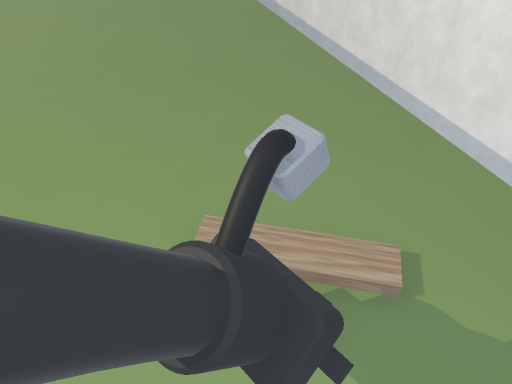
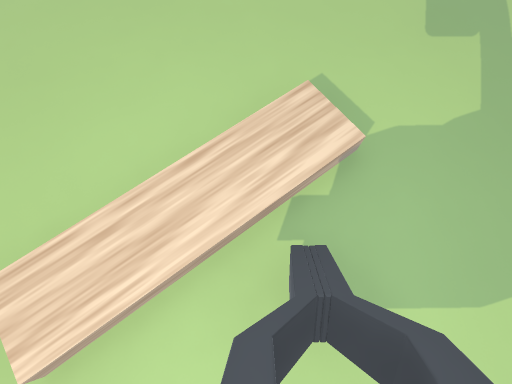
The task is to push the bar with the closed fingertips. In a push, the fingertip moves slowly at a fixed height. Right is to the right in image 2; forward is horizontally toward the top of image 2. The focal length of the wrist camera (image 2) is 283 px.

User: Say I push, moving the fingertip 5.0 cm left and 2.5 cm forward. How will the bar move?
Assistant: It slides along with almost no turn.

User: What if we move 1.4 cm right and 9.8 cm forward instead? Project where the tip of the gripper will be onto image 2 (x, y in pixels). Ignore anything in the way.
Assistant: [320, 74]

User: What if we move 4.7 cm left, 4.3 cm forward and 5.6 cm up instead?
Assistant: [157, 80]
